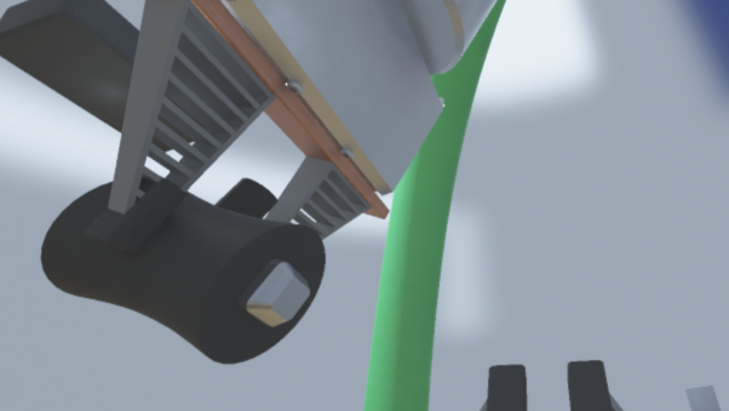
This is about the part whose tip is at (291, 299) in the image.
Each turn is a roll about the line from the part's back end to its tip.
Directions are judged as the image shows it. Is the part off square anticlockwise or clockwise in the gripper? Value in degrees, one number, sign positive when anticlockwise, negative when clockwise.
-8
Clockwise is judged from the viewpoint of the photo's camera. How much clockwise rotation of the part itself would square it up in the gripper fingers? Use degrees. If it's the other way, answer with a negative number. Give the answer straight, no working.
-8
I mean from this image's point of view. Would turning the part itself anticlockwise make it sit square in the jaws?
yes
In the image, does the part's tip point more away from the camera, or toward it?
toward
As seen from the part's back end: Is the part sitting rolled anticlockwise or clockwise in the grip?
anticlockwise
